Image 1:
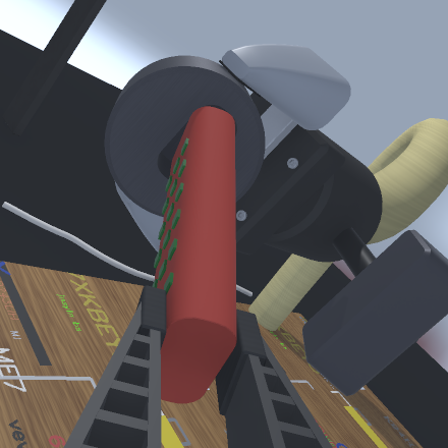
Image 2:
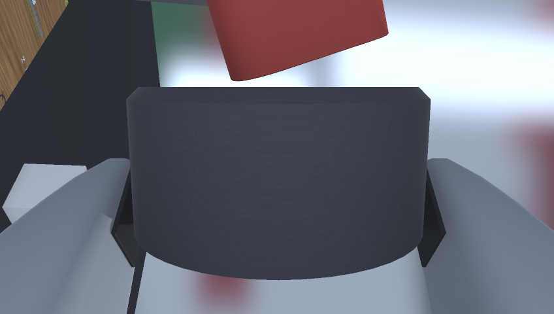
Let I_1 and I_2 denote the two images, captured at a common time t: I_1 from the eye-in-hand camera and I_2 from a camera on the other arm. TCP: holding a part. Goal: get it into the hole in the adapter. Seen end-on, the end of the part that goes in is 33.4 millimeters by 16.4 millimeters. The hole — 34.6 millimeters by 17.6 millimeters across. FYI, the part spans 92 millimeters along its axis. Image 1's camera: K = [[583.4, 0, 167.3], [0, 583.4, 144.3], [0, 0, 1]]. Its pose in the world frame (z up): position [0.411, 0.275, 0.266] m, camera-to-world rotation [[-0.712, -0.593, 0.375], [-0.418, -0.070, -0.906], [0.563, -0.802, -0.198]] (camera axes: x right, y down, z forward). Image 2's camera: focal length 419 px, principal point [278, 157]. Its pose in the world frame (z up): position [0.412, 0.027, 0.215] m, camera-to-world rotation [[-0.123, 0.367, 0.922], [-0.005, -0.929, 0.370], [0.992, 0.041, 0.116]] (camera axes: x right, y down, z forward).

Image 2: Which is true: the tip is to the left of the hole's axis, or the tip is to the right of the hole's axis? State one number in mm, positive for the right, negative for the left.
2.8
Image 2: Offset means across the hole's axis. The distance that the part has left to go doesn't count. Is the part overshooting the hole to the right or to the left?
right
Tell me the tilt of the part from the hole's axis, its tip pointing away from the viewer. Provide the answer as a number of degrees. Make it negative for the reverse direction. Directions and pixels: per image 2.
9
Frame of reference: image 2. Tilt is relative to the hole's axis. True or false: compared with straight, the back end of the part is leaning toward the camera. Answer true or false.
true
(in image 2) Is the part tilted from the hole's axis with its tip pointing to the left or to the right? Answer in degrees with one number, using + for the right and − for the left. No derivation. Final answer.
15
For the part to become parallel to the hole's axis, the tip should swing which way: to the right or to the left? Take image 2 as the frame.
Left
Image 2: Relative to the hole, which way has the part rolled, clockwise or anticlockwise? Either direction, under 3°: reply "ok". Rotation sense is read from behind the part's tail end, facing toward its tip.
Anticlockwise
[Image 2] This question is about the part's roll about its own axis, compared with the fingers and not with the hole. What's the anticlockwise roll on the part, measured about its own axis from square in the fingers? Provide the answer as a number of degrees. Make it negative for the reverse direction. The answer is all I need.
-3
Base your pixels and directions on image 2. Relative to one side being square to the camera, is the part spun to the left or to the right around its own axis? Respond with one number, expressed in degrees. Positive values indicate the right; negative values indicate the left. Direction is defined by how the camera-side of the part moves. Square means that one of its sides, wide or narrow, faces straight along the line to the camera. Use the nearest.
25
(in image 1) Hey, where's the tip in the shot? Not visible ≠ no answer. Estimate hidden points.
[202, 145]
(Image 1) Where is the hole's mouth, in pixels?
[196, 145]
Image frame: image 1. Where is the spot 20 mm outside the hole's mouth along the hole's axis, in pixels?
[198, 163]
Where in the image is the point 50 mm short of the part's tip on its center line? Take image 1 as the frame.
[195, 240]
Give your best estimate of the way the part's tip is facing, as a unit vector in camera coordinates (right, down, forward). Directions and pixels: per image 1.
[0.09, -0.56, 0.82]
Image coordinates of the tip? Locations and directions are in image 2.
[310, 56]
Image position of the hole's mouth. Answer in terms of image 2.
[296, 86]
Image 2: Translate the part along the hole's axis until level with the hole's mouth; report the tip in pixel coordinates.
[310, 86]
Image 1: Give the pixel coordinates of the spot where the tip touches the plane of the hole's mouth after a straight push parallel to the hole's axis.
[201, 140]
